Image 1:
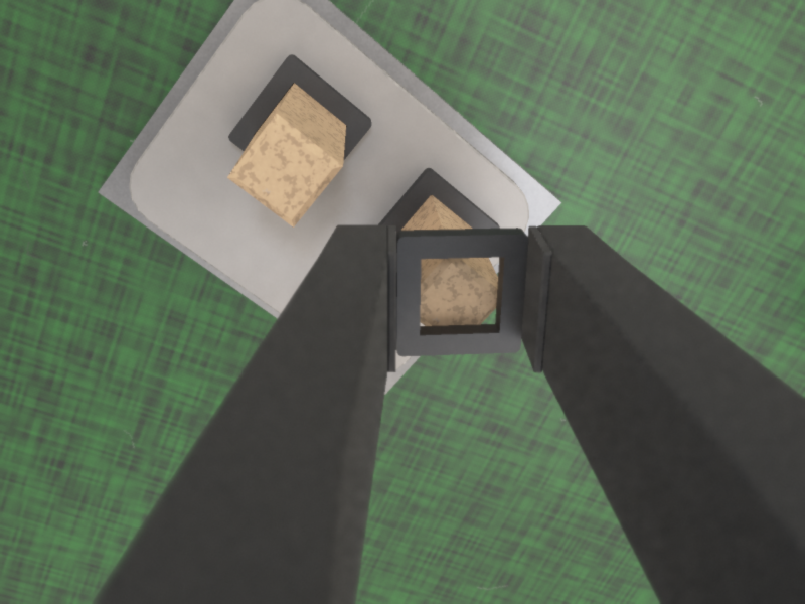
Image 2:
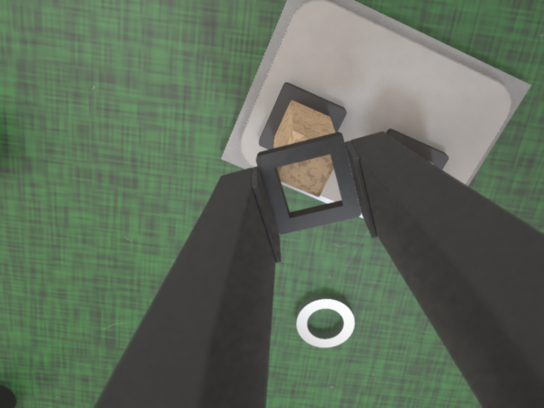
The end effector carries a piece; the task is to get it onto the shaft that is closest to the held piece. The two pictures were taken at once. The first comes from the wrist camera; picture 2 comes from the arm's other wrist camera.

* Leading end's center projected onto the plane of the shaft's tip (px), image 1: (456, 285)
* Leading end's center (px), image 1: (457, 288)
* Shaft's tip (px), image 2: (306, 166)
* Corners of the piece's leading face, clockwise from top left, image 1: (395, 229), (523, 227), (515, 343), (394, 347)
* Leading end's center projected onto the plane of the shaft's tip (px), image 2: (309, 179)

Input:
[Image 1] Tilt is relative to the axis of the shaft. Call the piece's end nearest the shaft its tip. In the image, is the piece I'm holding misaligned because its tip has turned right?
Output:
No

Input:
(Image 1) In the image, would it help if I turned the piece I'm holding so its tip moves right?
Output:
Yes
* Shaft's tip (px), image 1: (454, 304)
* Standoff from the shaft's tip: 1.6 mm
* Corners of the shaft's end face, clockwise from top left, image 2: (295, 138), (336, 155), (317, 193), (277, 177)
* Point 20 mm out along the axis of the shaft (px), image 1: (467, 350)

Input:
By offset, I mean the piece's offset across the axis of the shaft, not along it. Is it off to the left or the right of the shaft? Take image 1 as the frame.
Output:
right
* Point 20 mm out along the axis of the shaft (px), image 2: (309, 193)
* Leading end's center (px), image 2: (309, 181)

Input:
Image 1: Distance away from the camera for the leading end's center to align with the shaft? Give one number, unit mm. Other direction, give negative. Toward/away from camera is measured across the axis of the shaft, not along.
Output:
3.6

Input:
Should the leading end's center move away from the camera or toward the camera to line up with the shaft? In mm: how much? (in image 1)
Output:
Away, 3.6 mm
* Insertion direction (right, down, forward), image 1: [-0.05, -0.39, 0.92]
